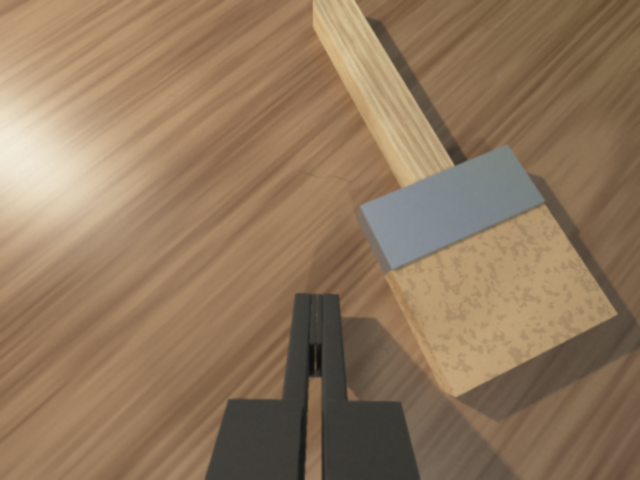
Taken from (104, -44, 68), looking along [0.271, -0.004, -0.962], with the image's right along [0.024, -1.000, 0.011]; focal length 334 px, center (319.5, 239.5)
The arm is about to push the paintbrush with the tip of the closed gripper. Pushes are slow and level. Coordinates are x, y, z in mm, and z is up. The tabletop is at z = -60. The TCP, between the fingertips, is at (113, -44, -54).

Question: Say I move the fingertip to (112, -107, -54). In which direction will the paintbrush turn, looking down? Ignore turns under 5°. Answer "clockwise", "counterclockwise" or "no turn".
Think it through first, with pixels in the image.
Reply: The push goes from (316, 309) to (492, 314).
In the image, it goes mostly right.
The center of mass is at (438, 196).
The push's line passes below the center of mass.
Pushing right, below the center of mass, turns it counterclockwise.
Answer: counterclockwise
